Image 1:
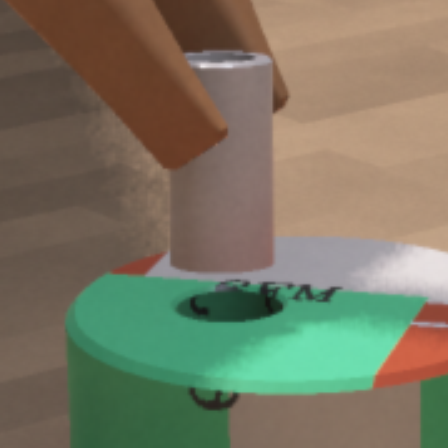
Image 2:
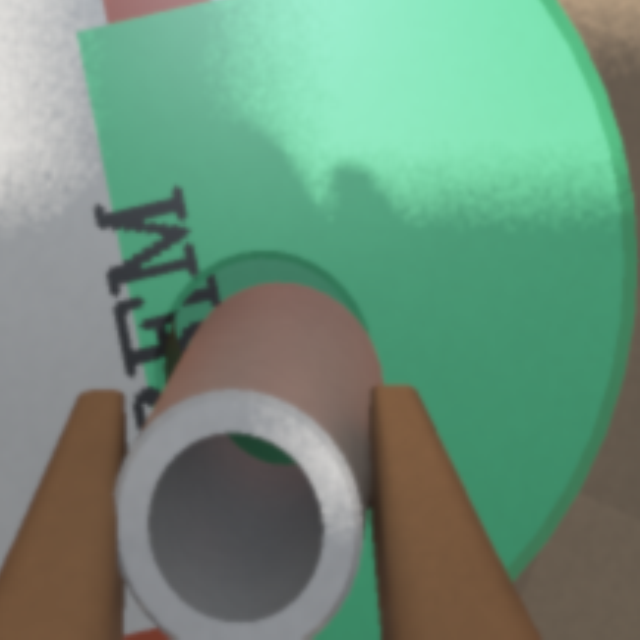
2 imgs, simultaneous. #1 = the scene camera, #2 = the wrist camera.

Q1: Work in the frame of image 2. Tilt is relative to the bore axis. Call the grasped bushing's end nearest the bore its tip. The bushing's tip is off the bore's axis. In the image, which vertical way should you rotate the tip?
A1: Down

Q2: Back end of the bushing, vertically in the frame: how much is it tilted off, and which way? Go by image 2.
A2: 2.9°, down

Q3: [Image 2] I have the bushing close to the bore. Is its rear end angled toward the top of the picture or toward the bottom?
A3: Bottom

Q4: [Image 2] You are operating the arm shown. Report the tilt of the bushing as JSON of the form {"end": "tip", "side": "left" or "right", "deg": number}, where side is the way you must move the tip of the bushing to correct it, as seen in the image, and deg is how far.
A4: {"end": "tip", "side": "left", "deg": 6.2}

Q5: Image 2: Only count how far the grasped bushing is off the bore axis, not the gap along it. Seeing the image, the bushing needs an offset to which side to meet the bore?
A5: The left
